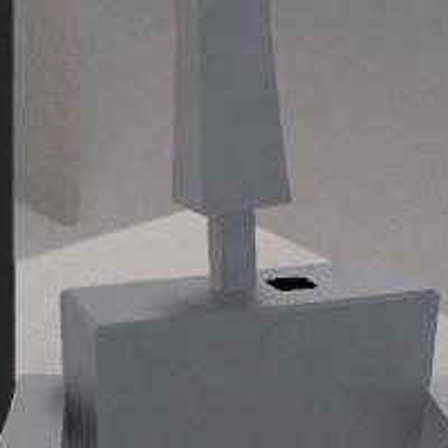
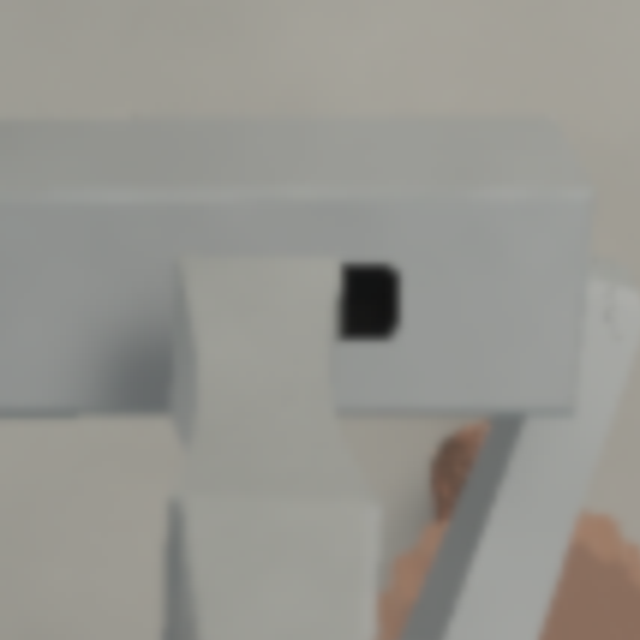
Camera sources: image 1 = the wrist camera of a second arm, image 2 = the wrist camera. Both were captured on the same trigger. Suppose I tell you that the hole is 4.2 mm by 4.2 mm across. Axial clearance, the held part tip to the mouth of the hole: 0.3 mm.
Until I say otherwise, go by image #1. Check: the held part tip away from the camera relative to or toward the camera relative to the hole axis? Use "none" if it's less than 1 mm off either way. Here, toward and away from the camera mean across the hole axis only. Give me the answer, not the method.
Toward
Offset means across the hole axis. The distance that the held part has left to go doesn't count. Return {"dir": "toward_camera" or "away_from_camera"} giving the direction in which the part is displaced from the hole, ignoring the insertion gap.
{"dir": "toward_camera"}
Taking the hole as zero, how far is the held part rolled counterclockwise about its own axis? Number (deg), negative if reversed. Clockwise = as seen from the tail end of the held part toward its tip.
-1
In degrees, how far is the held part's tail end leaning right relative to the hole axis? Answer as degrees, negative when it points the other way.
-4
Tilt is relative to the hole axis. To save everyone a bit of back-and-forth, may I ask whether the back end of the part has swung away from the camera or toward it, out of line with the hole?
Away
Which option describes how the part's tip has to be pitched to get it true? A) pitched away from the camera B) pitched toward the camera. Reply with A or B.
A
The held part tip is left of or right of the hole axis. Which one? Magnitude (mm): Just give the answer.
Left, 5.3 mm
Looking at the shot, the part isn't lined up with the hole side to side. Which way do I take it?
Right
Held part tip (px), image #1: [233, 286]
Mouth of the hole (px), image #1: [291, 283]
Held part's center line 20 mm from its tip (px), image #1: [223, 52]
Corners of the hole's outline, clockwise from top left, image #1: [261, 279], [302, 275], [321, 287], [279, 292]
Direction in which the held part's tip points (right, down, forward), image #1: [0.08, 0.90, 0.43]
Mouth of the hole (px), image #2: [361, 303]
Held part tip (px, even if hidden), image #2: [253, 305]
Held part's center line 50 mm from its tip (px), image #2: [269, 599]
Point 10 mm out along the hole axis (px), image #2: [379, 360]
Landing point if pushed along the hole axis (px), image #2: [252, 303]
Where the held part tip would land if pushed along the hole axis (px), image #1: [233, 289]
